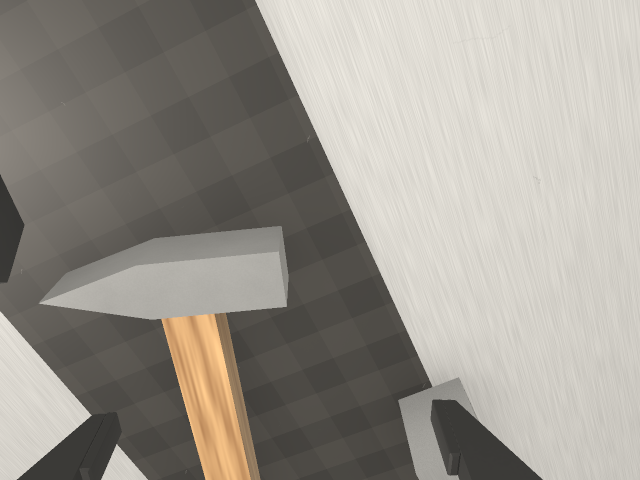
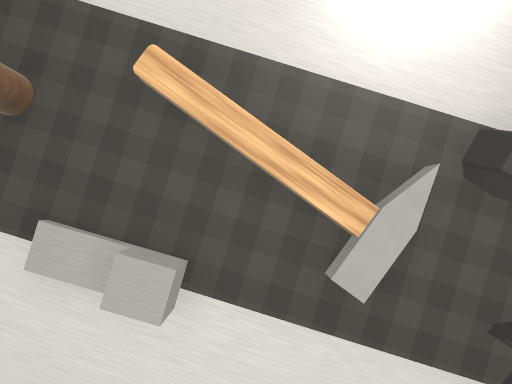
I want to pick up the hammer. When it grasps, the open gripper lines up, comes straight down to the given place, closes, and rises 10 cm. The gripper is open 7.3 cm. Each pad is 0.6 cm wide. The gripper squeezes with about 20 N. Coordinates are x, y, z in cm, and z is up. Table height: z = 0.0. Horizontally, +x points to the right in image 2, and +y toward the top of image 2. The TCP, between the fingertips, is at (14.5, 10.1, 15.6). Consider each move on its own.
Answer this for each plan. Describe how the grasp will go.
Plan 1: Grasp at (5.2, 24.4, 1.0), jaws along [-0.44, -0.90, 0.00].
It swings in the fingers, since they grip too far from its center of mass.
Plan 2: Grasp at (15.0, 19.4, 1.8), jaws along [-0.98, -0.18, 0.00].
A finger hits the hammer on the way in.
